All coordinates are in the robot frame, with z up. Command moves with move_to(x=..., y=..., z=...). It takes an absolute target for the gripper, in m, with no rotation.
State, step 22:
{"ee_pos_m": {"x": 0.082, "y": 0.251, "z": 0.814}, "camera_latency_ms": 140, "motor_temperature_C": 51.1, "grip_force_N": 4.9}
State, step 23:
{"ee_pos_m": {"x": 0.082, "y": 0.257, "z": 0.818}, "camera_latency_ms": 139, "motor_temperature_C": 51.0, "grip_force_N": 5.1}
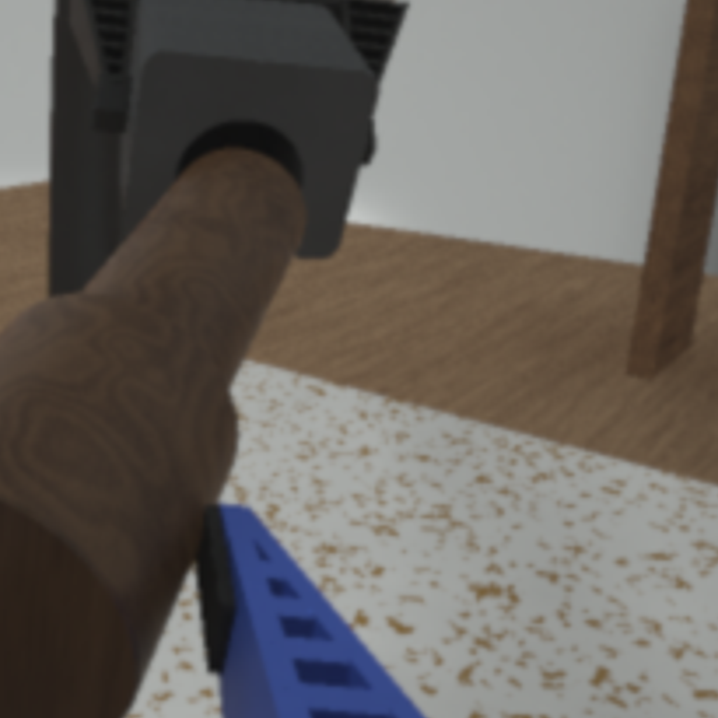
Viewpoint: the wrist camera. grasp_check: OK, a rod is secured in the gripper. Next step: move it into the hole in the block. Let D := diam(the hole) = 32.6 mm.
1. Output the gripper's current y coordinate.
0.257 m
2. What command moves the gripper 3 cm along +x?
move_to(x=0.112, y=0.257, z=0.818)
